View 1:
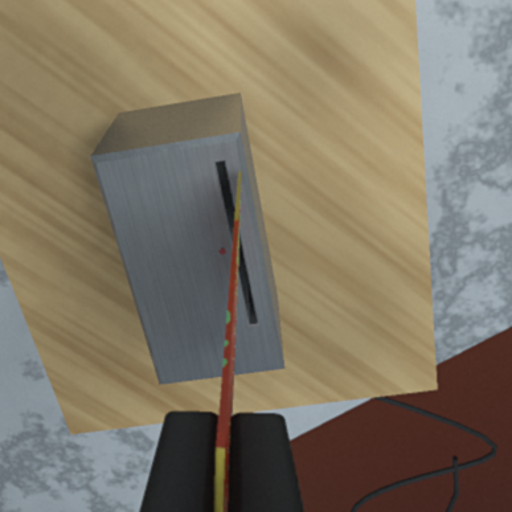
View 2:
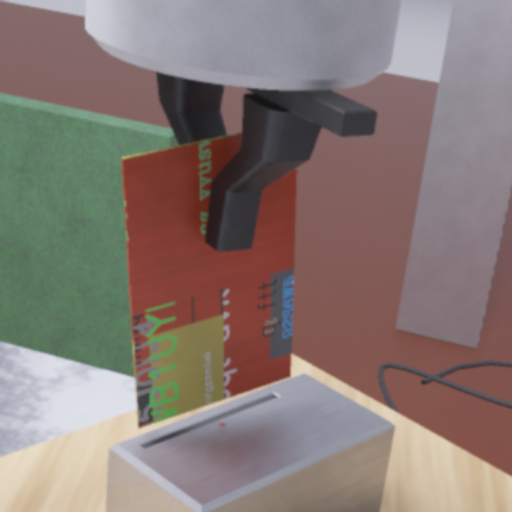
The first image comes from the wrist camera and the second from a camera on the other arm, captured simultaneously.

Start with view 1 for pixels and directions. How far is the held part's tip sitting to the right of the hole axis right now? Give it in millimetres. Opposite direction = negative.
0
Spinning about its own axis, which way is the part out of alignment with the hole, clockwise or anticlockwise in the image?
It's out clockwise.
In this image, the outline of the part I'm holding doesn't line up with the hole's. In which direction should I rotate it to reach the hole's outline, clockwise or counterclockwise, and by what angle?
Counterclockwise, 12°.
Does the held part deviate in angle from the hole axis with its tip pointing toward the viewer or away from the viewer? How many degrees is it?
away, 7 deg
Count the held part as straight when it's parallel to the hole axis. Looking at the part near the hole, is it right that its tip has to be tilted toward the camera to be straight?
Yes
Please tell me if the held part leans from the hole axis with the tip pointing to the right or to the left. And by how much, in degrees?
right, 1 deg
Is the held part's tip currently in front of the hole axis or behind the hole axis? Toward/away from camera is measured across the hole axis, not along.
behind
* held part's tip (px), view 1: (236, 263)
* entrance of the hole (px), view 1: (237, 248)
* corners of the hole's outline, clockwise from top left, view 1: (215, 162), (224, 161), (257, 324), (249, 325)
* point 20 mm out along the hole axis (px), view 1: (237, 295)
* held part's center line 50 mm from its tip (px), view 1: (228, 402)
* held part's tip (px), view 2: (217, 401)
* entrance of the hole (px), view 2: (212, 418)
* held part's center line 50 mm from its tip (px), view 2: (215, 257)
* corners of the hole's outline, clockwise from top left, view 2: (139, 444), (273, 392), (279, 395), (145, 448)
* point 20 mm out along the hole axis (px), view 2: (218, 362)
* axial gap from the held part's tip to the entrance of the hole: 6 mm
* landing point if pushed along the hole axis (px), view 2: (215, 418)
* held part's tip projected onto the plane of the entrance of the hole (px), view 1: (237, 250)
